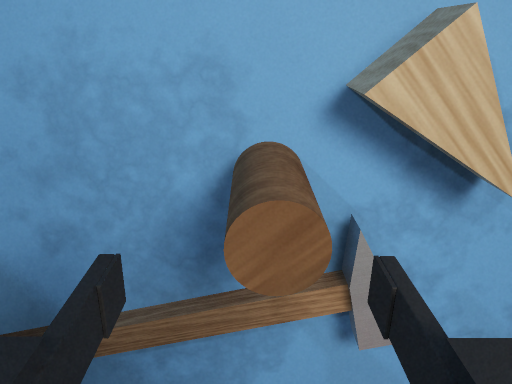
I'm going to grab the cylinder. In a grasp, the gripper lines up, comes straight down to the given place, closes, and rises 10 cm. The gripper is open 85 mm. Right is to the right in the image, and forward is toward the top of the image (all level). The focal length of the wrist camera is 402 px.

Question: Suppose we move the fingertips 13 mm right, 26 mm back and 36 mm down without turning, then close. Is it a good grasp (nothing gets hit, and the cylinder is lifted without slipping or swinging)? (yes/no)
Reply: no

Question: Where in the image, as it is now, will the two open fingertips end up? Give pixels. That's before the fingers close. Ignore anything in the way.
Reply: [183, 281] and [371, 282]

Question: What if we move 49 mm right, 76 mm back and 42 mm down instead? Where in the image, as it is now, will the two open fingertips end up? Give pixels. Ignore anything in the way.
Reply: [261, 357] and [426, 358]
